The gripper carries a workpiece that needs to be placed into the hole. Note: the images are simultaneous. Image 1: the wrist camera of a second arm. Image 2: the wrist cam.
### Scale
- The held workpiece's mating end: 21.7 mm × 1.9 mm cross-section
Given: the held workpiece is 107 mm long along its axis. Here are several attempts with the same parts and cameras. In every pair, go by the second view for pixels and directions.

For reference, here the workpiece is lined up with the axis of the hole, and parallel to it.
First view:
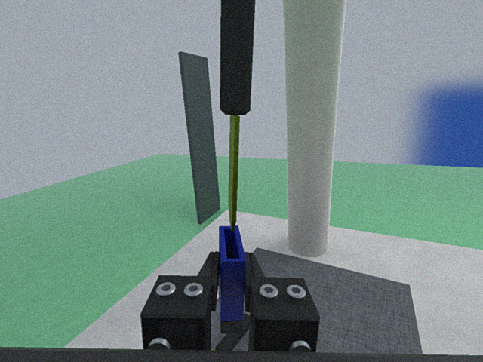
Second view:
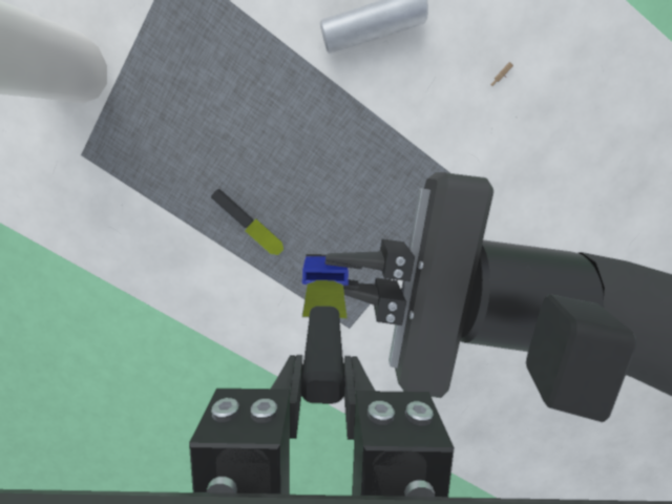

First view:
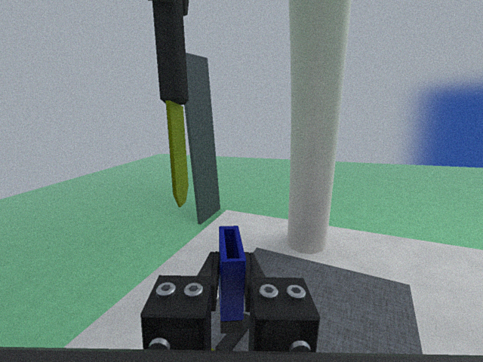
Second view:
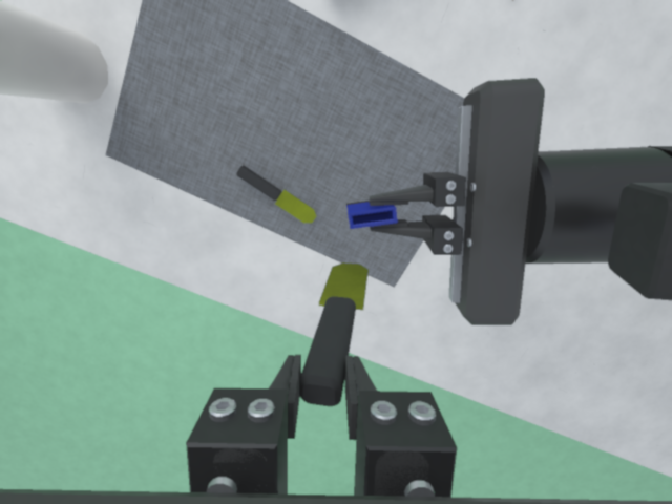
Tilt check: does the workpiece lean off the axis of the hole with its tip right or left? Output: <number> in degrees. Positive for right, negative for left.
9
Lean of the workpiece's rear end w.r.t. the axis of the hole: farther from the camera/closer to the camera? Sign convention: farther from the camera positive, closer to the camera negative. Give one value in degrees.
2
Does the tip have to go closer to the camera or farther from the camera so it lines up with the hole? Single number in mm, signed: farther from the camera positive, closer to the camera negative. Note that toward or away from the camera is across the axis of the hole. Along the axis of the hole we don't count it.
-21.8
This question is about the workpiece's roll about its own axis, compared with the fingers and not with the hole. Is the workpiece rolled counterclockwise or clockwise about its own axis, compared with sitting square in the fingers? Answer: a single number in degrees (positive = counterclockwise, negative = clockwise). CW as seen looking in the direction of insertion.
0
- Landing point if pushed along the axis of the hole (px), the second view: (350, 257)
